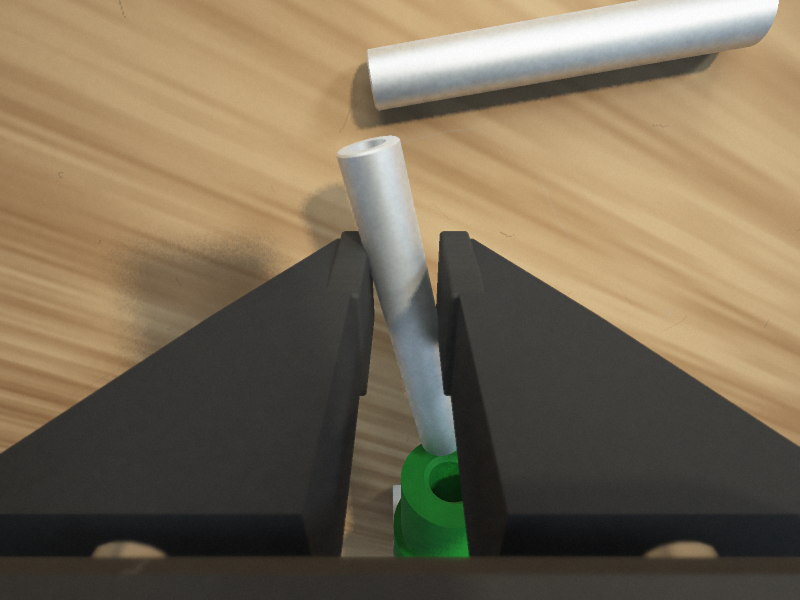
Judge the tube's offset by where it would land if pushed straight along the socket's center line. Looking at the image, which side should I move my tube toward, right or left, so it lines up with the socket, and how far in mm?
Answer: Right, 3.0 mm

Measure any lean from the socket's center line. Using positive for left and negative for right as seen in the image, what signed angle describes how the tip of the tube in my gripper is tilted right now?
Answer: -12°

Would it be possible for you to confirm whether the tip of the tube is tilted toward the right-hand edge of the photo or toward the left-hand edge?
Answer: It is tilted toward the right-hand edge.

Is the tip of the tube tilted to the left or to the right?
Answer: The tip is tilted to the right.

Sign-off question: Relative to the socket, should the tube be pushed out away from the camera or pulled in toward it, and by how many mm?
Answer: In toward the camera, 8.0 mm
